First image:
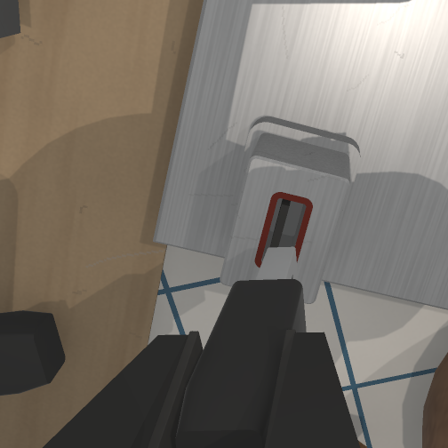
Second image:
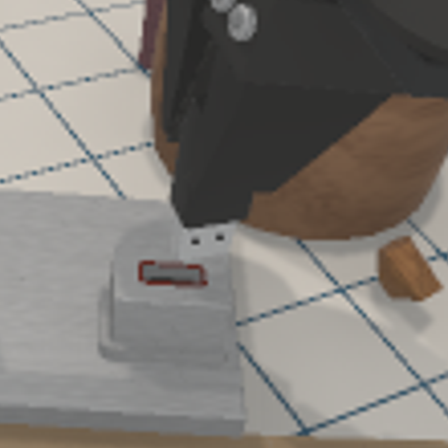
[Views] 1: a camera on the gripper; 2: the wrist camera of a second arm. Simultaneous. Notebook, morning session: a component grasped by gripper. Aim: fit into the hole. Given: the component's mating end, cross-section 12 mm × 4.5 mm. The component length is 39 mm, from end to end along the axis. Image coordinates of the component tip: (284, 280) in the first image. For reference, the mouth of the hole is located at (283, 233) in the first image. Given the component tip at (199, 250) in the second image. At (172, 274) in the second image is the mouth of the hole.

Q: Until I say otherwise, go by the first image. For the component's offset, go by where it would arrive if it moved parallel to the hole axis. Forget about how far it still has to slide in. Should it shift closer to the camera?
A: Yes
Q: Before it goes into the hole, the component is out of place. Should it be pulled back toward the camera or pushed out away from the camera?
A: Pulled back
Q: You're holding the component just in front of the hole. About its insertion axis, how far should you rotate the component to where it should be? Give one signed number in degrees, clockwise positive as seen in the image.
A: +19°
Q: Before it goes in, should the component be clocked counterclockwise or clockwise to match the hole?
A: clockwise
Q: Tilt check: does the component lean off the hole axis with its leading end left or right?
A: right
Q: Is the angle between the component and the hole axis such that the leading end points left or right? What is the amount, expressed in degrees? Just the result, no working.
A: 3° right
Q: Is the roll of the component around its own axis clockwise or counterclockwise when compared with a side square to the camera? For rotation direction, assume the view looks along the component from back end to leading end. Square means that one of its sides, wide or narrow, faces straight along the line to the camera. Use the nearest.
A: counterclockwise
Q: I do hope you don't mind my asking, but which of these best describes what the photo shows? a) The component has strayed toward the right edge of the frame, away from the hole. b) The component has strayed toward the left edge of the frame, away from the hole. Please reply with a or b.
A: a
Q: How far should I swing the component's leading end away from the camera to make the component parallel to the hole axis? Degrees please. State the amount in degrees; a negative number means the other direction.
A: 0
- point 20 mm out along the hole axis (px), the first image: (269, 300)
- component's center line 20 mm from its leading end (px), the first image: (260, 359)
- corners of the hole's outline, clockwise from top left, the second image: (143, 264), (200, 268), (201, 284), (143, 280)
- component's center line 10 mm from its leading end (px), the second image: (206, 216)
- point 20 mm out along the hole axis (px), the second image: (185, 202)
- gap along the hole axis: 5.5 mm
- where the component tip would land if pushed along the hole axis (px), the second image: (195, 269)
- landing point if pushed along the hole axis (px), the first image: (287, 263)
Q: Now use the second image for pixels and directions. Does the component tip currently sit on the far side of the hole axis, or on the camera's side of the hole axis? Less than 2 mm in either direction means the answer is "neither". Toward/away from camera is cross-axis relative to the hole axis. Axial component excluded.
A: far side
